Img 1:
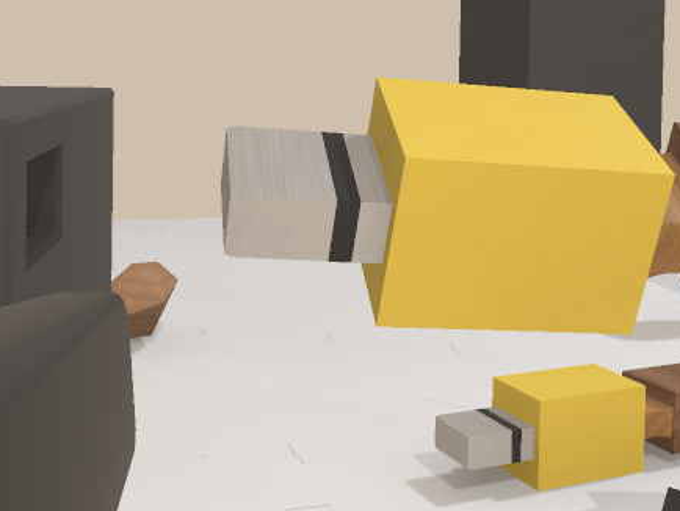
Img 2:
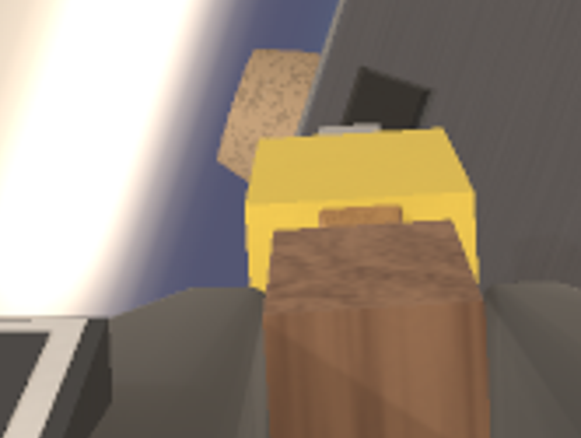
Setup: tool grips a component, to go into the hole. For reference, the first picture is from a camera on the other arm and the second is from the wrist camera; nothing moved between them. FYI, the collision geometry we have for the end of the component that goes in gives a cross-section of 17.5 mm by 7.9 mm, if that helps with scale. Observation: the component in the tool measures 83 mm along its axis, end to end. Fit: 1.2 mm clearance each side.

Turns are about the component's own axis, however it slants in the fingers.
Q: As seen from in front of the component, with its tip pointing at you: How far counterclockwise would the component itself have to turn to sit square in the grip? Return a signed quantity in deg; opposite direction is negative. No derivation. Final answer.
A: +3
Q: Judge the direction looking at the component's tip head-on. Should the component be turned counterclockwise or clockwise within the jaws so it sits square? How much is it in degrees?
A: 3 degrees counterclockwise
